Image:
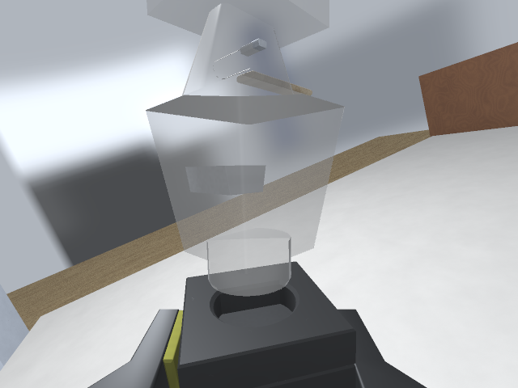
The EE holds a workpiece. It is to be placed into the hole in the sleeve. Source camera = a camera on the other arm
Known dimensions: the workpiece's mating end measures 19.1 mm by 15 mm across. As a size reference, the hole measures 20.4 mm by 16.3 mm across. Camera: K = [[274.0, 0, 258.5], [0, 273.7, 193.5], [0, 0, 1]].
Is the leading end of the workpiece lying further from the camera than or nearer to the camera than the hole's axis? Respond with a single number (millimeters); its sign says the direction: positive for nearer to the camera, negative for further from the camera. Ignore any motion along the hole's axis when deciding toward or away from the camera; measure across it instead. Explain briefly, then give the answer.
Tip at x=249, y=278, hole at x=254, y=298
Gap along the axis ≈ 7.0 mm
Pushed straight in, it lands at x=251, y=305
Its miss has a component of 6.9 px nearer to the camera
Scale that way ≈ 2.32 px/mm
Offset = 6.9 / 2.32 = 3.0 mm
Answer: 3.0
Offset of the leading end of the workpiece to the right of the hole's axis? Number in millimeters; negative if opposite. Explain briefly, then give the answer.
Tip at x=249, y=278, hole at x=254, y=298
Gap along the axis ≈ 7.0 mm
Pushed straight in, it lands at x=251, y=305
Its miss has a component of 3.2 px to the left
Scale that way ≈ 4.13 px/mm
Offset = 3.2 / 4.13 = 0.8 mm
Answer: -0.8
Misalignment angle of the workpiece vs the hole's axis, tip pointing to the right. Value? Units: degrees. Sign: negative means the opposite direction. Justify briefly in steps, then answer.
Tip at x=249, y=278
50 mm back along its center line: x=244, y=54
If it were straight, that would be at x=233, y=46
The difference has a component of 10.1 px to the right
At about 4.82 px/mm, that's 10.1 / 4.82 = 2.1 mm
Its tail end leans asin(2.1 / 50) = 2° that way, so its tip points to the left
Answer: -2
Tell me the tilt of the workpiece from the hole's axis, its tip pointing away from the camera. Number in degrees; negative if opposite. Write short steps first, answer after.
If it were straight, the workpiece would be seen about 63° from end-on
It's seen about 68° from end-on
Its tail end leans 68 - 63 = 5° further from the camera, so its tip points nearer to the camera
Answer: -5
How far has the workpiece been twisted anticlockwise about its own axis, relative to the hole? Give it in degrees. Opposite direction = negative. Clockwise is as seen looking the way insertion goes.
33
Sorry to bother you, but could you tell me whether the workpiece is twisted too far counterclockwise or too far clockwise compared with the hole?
Counterclockwise
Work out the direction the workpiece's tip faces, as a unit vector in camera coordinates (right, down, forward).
[0.02, 1.00, 0.09]
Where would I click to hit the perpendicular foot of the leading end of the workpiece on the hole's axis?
x=252, y=271
